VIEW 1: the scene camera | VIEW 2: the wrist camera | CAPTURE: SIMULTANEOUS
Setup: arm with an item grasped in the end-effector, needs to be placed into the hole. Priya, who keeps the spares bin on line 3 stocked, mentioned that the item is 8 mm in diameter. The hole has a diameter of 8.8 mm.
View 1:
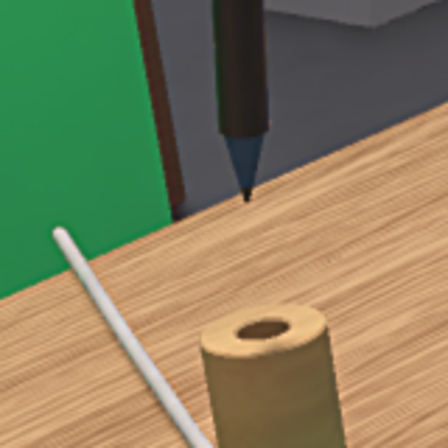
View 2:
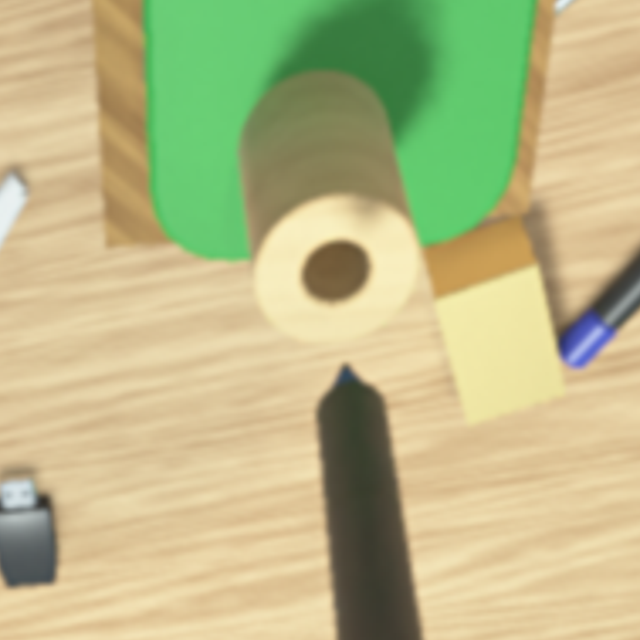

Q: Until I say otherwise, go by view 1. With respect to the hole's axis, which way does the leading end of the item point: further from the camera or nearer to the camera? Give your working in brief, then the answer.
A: If it were straight, the item would be seen about 71° from end-on
It's seen about 66° from end-on
Its tail end leans 71 - 66 = 5° nearer to the camera, so its leading end points further from the camera
So: further
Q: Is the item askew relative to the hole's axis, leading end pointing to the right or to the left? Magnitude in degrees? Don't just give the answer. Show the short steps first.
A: Leading end at (247,202)
30 mm back along its center line: (238,16)
If it were straight, that would be at (216,13)
The difference has a component of 21.6 px to the right
At about 6.65 px/mm, that's 21.6 / 6.65 = 3.2 mm
Its tail end leans asin(3.2 / 30) = 6° that way, so its leading end points to the left
So: left, 6°
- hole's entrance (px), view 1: (262,328)
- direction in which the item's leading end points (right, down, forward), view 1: [0.03, 0.83, 0.56]
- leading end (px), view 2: (345,365)
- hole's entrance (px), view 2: (336,273)
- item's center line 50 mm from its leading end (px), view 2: (373,592)
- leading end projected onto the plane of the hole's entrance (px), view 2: (328,273)
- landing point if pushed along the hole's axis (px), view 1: (267,326)
